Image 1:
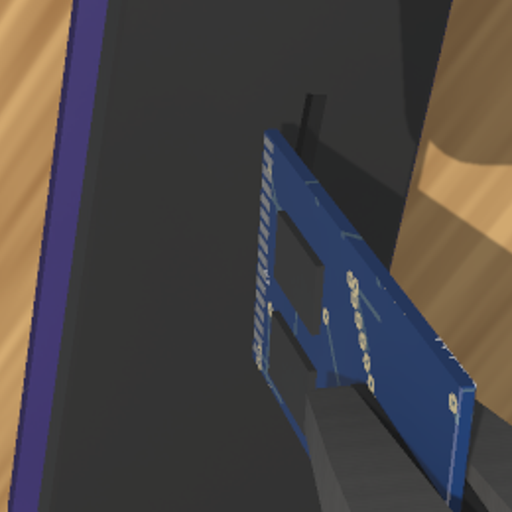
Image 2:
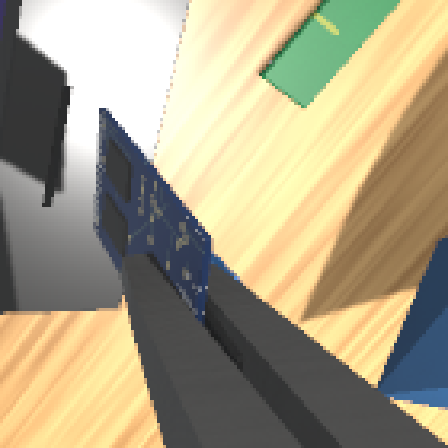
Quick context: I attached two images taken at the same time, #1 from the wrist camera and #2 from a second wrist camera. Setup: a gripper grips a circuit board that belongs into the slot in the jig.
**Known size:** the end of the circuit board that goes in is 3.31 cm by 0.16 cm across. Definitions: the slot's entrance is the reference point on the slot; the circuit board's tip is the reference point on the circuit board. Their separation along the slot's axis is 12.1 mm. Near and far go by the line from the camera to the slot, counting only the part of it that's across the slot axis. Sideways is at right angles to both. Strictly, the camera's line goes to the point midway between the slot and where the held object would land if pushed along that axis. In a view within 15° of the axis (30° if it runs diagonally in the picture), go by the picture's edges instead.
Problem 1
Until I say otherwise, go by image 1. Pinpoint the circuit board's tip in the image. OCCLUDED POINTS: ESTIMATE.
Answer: (263, 246)
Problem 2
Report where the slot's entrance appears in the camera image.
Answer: (293, 211)
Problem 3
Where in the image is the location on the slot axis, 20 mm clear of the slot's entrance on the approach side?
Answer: (331, 278)
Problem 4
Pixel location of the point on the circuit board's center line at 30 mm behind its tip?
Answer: (340, 363)
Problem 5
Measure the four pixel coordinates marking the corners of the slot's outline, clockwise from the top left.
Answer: (306, 93), (327, 95), (281, 322), (261, 321)
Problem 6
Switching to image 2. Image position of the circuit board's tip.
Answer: (99, 170)
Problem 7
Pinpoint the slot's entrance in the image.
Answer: (56, 148)
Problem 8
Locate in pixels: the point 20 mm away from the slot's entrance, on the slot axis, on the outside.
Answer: (84, 183)
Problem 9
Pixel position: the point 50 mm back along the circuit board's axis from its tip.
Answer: (174, 281)
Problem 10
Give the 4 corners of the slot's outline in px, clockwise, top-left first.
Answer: (62, 85), (73, 85), (51, 207), (41, 207)
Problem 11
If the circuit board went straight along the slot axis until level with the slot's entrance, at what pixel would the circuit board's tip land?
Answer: (82, 149)
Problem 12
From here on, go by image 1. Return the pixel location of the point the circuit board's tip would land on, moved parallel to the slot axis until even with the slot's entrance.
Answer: (244, 207)
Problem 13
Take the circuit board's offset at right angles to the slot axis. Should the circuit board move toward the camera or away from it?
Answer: away
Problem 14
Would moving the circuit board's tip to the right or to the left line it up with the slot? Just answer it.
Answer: right
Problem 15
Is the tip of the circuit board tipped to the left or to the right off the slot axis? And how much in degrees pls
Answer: left, 3.2°
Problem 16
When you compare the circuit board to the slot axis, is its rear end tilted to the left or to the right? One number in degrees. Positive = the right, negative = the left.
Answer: 3.2
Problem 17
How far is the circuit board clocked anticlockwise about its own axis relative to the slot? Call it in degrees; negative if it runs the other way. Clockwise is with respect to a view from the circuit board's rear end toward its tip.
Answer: 7.5
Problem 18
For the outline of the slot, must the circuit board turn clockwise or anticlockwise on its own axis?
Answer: clockwise
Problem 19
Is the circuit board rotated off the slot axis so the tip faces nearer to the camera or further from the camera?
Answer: nearer
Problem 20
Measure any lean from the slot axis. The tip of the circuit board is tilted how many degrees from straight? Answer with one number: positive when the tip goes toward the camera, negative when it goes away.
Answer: +2.7°
